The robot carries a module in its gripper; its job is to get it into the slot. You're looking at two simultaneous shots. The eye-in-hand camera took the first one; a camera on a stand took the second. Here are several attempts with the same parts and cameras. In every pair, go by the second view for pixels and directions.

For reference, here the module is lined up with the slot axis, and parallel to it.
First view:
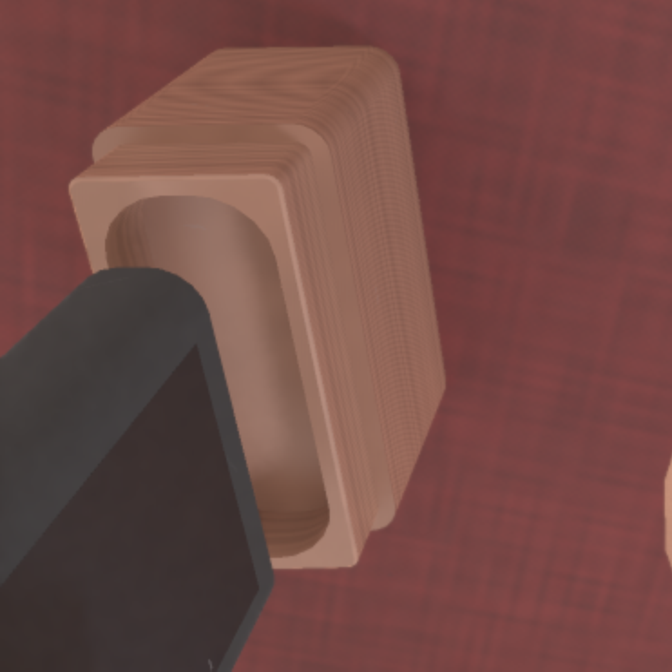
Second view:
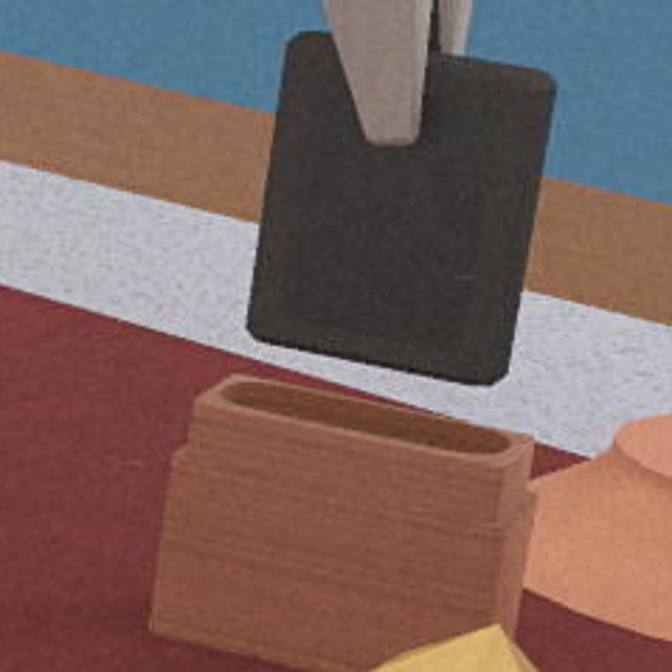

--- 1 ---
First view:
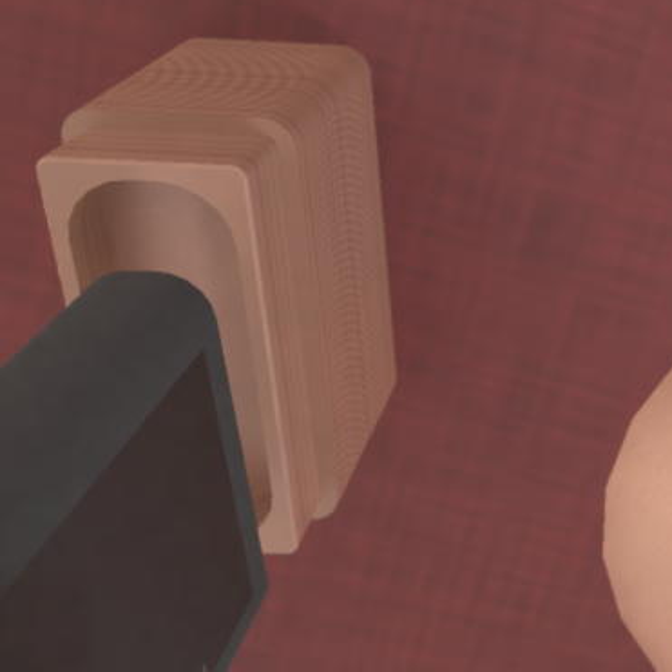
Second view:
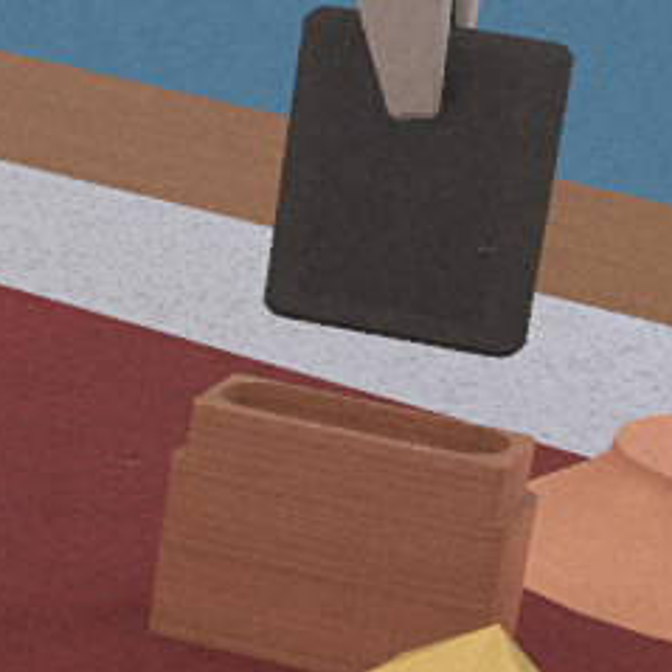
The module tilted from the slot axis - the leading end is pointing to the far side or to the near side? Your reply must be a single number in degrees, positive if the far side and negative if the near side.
0
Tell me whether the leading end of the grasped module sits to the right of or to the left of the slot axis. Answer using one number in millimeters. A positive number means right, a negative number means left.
2
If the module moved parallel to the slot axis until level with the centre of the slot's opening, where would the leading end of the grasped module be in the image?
(379, 409)
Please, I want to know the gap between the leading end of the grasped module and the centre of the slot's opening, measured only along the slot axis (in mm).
13 mm

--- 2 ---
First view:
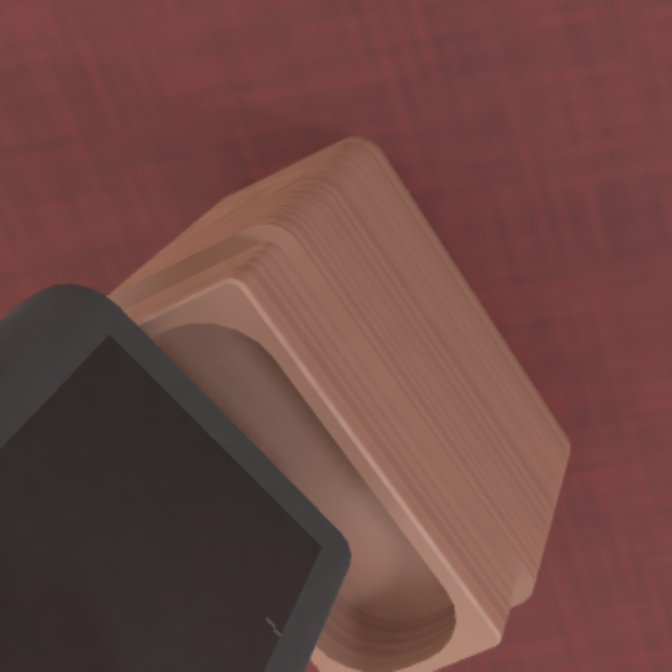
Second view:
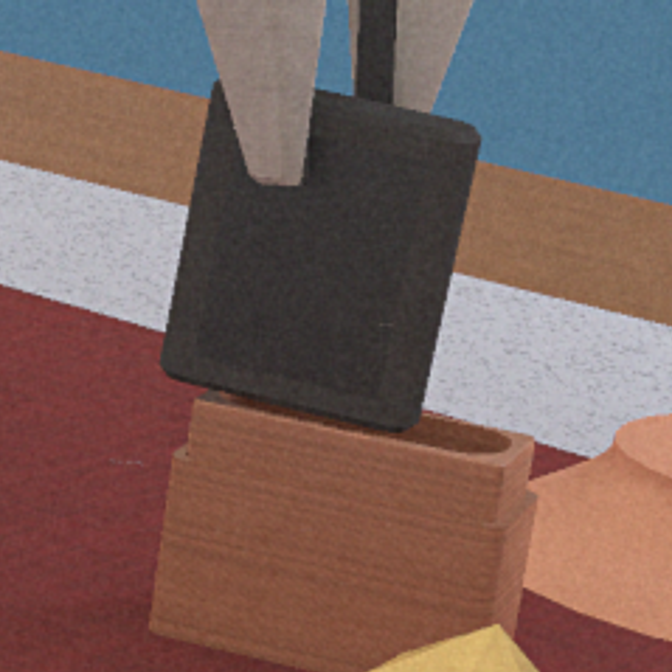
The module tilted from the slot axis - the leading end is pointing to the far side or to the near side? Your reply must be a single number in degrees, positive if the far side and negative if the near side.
1
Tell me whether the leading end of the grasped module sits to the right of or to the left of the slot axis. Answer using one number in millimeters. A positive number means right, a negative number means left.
-12
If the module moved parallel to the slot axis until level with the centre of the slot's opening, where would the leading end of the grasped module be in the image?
(286, 407)
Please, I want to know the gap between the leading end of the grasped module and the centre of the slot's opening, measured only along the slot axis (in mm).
1 mm

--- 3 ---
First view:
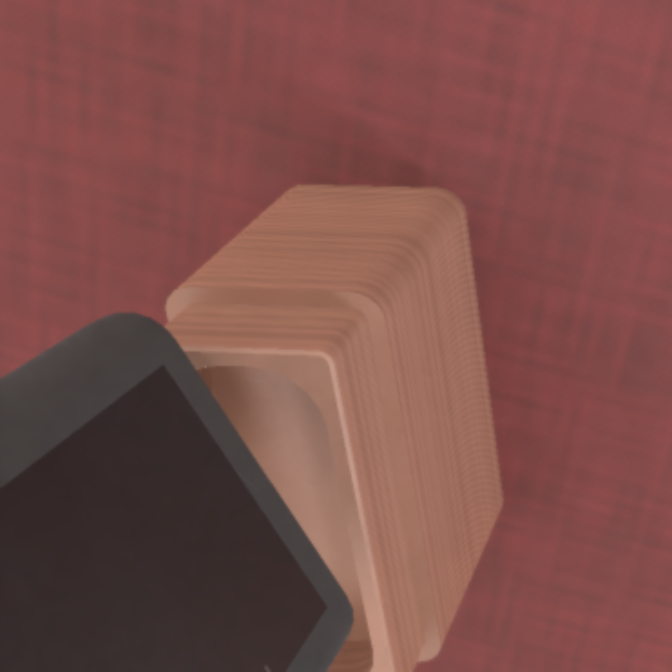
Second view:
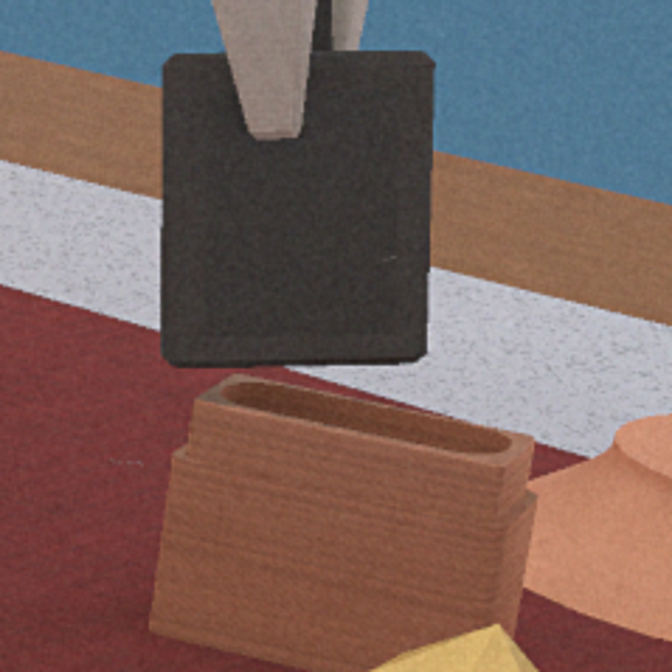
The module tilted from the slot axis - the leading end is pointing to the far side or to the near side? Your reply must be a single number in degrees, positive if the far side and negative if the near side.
-5
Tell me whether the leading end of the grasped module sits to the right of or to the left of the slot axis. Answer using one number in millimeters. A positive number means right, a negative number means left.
-12
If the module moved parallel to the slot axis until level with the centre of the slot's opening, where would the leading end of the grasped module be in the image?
(287, 402)
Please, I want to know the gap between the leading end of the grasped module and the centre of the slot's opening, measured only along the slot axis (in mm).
7 mm
